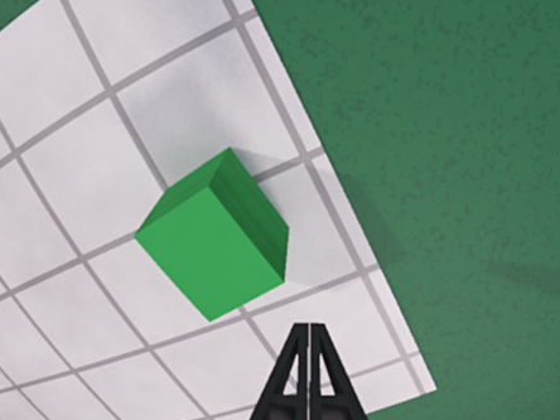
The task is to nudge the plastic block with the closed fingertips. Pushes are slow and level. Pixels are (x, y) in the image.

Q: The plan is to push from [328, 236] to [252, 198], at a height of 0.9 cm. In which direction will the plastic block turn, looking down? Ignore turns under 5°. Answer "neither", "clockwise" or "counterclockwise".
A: counterclockwise
